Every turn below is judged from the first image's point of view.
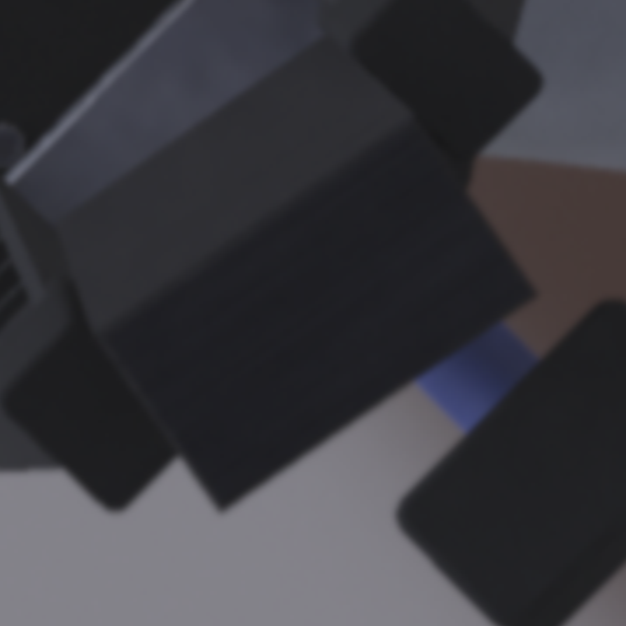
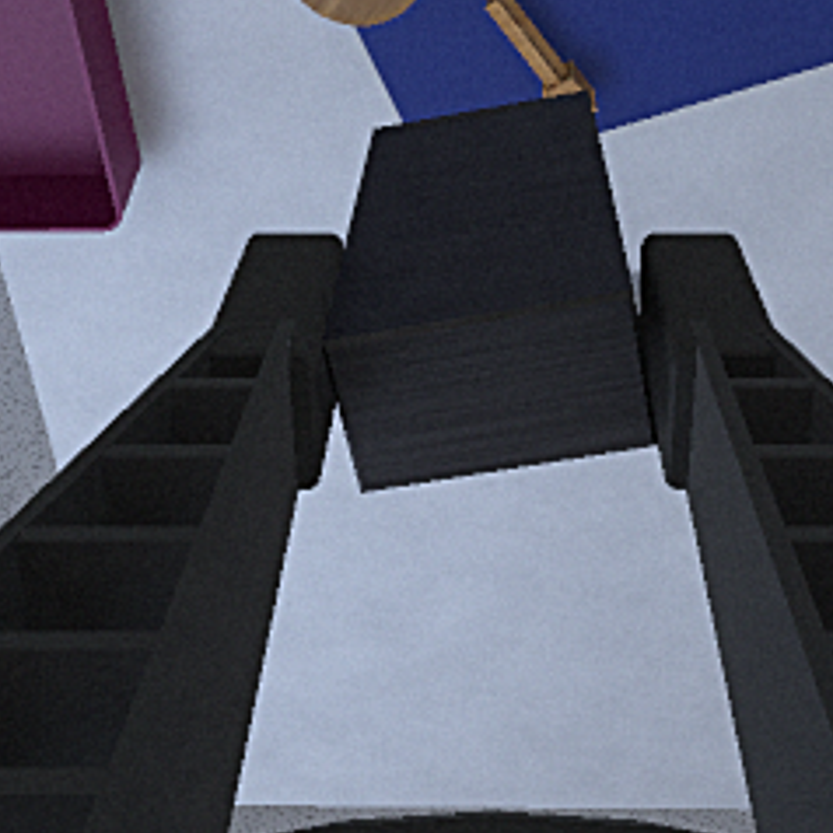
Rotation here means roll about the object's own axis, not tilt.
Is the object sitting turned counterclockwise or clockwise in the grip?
Clockwise
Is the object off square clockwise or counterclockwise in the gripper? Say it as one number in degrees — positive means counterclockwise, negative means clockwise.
-11
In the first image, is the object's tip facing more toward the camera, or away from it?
Toward
